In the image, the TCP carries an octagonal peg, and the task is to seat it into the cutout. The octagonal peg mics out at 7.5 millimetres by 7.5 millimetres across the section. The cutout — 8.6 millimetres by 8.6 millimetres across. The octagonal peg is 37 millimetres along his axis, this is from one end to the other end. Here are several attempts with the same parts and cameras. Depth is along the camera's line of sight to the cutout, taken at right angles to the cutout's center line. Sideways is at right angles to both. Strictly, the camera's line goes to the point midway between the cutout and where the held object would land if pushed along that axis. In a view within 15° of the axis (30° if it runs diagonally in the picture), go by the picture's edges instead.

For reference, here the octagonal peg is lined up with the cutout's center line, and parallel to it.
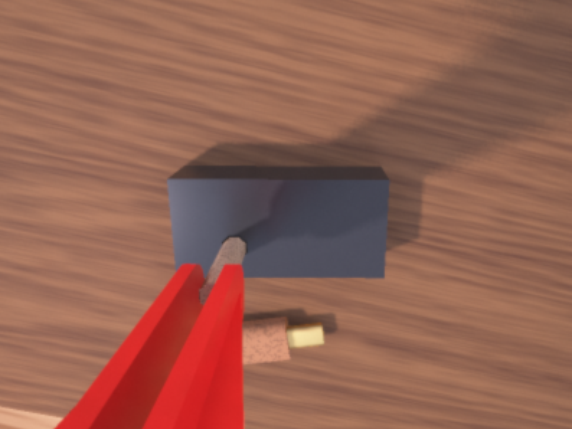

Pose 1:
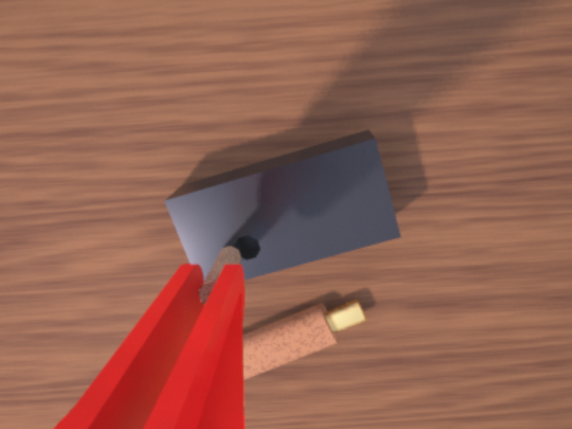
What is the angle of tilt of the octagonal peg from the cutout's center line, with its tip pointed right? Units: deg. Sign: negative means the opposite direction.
0
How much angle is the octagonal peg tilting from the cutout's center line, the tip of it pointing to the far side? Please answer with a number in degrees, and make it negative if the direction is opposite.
7
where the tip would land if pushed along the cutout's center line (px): (230, 255)
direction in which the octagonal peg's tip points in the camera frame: [-0.06, -0.20, 0.98]

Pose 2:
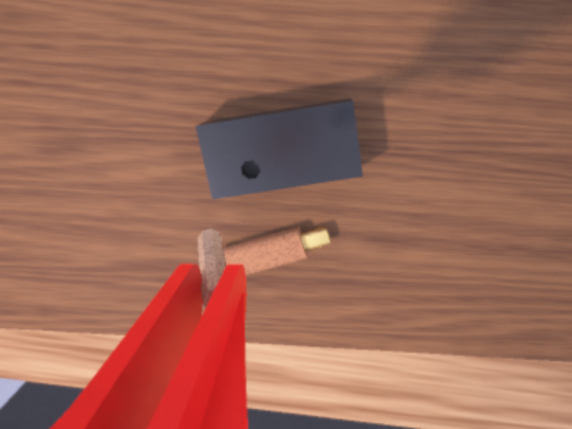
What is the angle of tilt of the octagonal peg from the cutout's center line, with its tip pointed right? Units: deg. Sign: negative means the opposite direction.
-15
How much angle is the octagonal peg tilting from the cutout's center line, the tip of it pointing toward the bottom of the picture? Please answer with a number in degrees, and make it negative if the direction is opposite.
-8
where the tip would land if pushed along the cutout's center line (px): (241, 189)
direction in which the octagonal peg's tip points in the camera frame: [-0.25, -0.42, 0.88]

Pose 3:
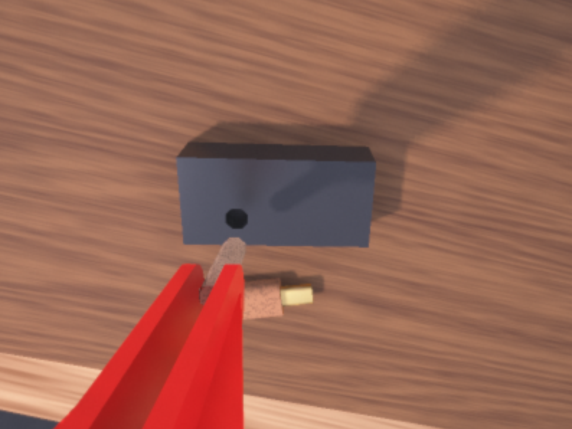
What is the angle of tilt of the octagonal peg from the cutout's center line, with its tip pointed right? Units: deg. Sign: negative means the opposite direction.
4
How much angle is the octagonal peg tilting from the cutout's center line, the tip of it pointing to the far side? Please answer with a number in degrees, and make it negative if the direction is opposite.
5
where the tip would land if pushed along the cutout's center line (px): (241, 221)
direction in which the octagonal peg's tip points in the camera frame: [0.00, -0.31, 0.95]

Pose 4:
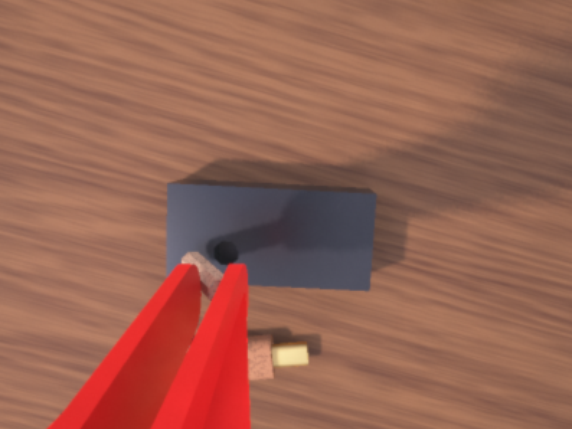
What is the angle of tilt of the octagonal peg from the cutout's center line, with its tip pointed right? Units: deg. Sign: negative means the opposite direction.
-26
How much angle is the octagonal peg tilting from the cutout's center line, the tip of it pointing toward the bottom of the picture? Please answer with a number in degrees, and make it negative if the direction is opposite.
0
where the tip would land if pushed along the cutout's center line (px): (198, 257)
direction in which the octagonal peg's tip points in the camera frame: [-0.45, -0.14, 0.88]
